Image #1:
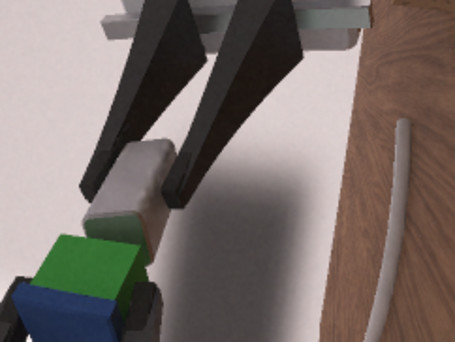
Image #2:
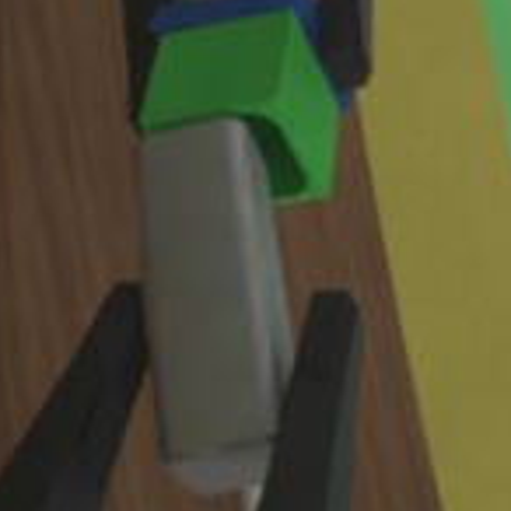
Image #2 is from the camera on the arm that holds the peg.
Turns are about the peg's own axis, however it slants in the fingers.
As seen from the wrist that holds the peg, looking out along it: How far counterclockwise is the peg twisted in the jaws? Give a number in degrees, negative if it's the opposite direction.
-1
